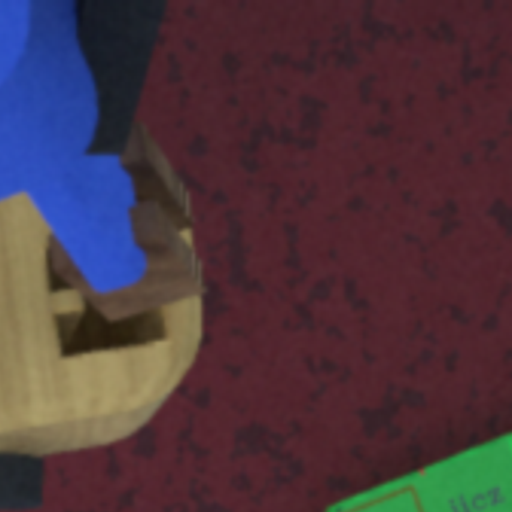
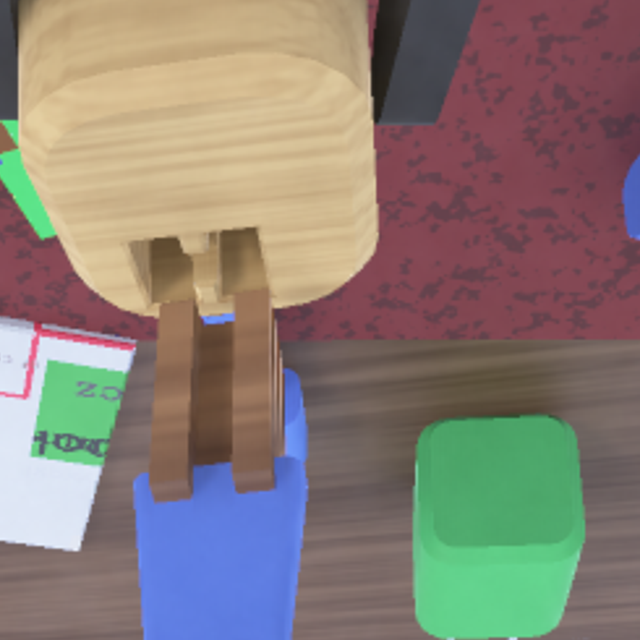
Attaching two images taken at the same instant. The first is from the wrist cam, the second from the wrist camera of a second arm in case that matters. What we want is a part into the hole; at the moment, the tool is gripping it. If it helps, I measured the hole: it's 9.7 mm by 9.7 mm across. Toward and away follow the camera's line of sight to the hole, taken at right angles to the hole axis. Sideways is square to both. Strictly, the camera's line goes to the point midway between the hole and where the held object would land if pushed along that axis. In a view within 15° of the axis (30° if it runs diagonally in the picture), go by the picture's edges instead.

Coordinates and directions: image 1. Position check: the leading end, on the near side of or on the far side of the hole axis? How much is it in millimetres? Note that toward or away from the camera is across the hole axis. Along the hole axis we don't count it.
Far side, 3.0 mm
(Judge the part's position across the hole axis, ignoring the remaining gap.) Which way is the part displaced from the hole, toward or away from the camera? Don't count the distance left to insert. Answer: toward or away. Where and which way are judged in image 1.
away
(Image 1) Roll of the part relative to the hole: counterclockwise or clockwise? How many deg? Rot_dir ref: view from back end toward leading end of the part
Counterclockwise, 2°
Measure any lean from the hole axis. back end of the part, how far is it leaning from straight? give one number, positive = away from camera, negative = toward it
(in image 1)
-14°
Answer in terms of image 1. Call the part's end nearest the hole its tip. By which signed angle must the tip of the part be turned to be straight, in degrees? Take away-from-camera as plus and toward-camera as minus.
-14°
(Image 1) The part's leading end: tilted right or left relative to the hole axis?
Right
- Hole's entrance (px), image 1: (106, 293)
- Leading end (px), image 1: (150, 259)
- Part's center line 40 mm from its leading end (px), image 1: (13, 100)
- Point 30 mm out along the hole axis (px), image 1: (171, 163)
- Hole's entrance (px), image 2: (200, 270)
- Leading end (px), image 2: (223, 337)
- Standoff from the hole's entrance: 3.9 mm
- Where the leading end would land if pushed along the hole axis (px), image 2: (222, 291)
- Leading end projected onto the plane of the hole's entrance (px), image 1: (142, 273)
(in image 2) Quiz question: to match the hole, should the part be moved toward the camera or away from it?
Toward it
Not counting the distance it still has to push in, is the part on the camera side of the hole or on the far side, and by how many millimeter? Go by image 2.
On the far side, 3.3 mm.
